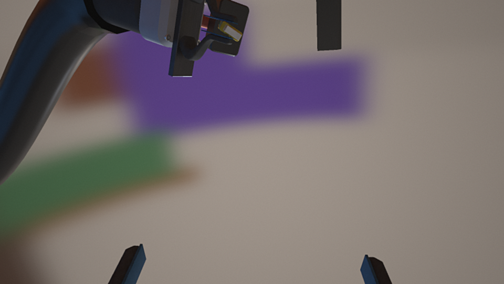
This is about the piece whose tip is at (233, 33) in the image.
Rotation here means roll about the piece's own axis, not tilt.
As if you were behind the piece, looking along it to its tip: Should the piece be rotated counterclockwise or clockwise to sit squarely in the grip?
clockwise
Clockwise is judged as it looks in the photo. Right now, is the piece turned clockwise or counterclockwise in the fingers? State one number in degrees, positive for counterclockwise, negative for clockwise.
-19
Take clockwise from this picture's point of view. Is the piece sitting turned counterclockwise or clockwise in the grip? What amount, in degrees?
19 degrees clockwise
